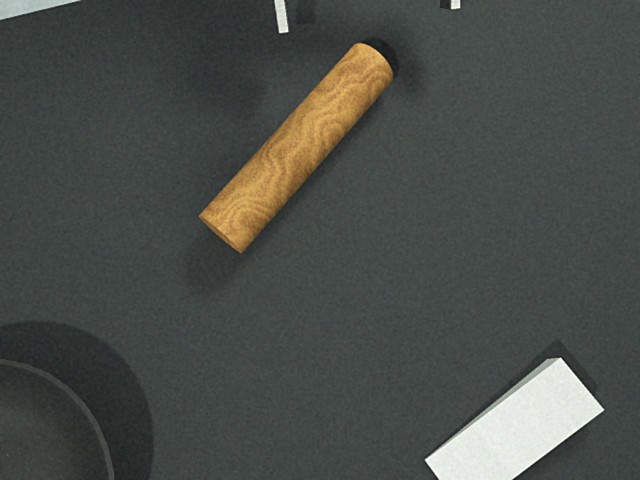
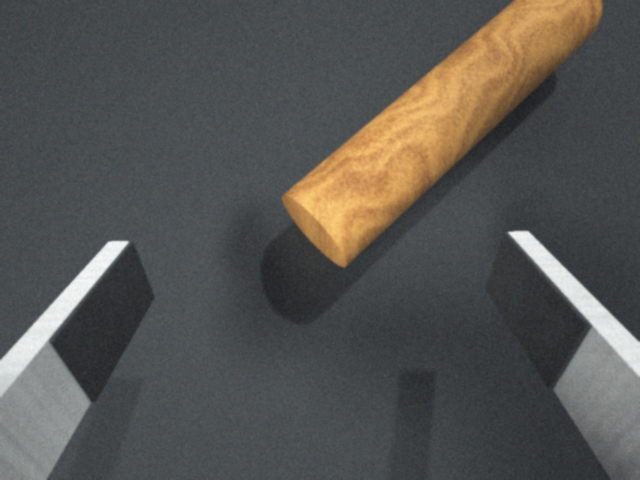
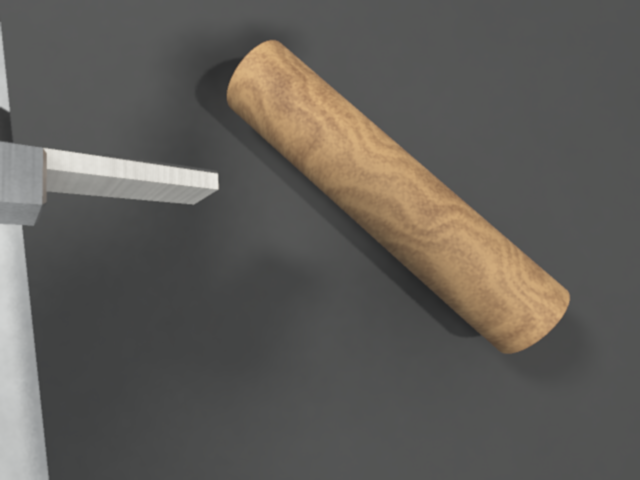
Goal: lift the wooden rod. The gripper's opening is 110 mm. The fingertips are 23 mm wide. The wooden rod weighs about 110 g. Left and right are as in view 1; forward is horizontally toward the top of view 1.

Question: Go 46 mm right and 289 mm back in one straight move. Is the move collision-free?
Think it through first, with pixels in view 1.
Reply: Path of the gripper's tip: [367, 19] to [459, 462]
Height above the table: 45 mm to 45 mm
After 69 mm, a finger hits the wooden rod at [302, 116].
Answer: No
